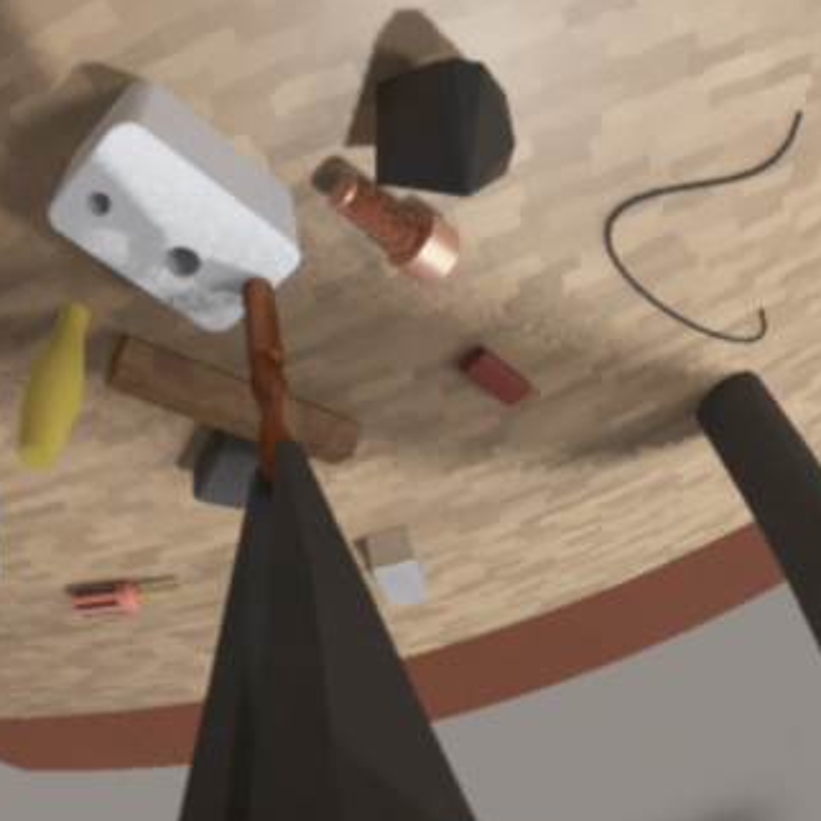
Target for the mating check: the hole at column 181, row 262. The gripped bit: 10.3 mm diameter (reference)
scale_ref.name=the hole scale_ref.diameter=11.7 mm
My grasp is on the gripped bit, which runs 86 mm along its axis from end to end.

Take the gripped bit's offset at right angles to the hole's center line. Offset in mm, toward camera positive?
-8.7 mm

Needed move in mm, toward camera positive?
8.7 mm

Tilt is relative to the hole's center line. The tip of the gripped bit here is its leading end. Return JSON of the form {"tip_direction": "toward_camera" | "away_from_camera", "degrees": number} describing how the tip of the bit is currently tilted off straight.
{"tip_direction": "away_from_camera", "degrees": 3}

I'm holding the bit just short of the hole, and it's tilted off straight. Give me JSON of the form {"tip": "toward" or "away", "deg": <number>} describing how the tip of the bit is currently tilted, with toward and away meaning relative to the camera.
{"tip": "away", "deg": 3}

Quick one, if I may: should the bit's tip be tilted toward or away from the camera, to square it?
Toward

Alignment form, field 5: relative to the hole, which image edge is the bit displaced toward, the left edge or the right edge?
Right edge

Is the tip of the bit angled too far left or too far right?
Too far left
